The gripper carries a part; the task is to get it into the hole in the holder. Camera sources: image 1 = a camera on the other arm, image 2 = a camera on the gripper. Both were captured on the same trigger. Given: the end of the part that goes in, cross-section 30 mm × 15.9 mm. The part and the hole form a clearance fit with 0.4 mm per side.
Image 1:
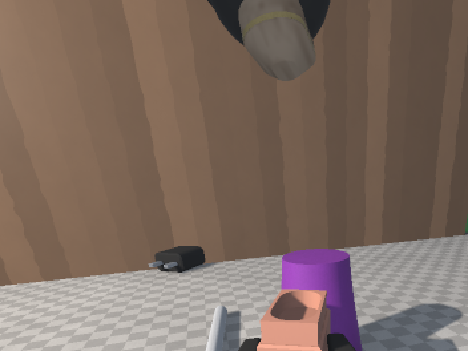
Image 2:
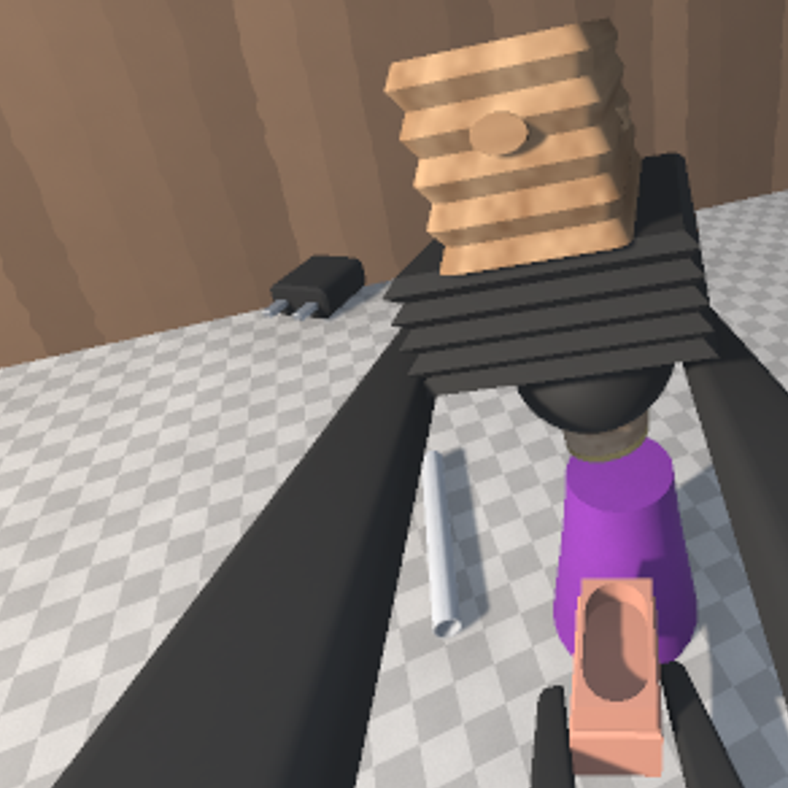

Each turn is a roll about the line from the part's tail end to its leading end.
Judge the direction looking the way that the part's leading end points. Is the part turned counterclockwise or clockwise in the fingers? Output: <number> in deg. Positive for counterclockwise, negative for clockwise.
-9

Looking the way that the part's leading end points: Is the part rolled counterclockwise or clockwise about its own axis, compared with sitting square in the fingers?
Clockwise

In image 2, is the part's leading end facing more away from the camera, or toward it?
Away
